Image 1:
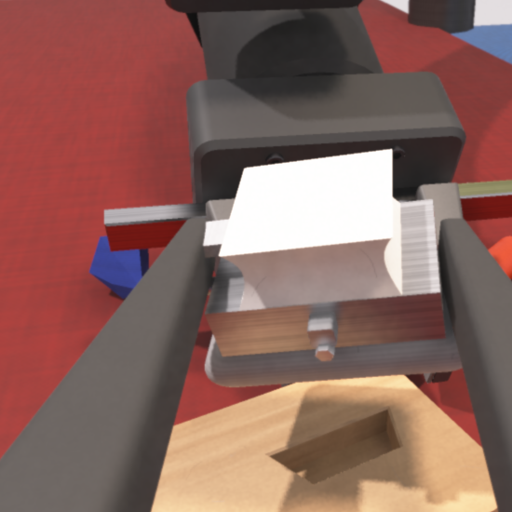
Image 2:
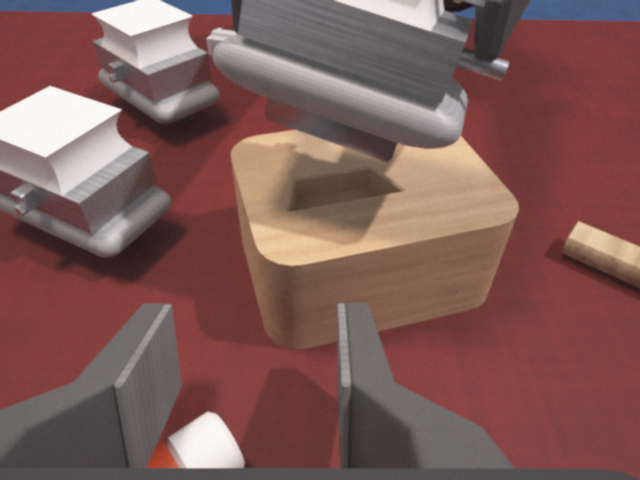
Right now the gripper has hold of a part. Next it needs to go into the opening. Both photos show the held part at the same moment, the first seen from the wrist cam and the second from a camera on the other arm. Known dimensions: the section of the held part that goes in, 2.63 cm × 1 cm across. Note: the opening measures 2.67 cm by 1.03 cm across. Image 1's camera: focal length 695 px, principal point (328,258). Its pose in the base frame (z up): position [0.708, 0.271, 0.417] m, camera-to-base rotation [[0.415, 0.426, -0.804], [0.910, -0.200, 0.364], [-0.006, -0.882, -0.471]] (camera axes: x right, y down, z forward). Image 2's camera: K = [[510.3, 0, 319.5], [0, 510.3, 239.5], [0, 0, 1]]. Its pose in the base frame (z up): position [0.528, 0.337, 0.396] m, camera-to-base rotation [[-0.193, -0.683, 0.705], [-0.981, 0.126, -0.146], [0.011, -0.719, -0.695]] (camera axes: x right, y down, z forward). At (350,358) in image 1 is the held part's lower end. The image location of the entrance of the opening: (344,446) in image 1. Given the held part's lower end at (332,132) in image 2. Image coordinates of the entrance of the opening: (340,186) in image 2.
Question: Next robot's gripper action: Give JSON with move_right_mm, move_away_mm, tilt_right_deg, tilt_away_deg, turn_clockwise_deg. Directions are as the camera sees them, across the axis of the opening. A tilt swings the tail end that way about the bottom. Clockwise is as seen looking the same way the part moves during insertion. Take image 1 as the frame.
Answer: {"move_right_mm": -1.1, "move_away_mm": -4.8, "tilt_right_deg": 10, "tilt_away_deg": 12, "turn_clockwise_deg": -34}
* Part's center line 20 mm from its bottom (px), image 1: (330,278)
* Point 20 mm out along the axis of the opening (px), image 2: (344,107)
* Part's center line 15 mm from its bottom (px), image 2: (352,58)
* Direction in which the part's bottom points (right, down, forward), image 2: [-0.23, 0.79, 0.56]
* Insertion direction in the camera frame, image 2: [-0.01, 0.72, 0.69]
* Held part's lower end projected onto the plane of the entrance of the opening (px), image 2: (330,198)
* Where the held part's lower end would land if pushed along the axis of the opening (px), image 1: (350,429)
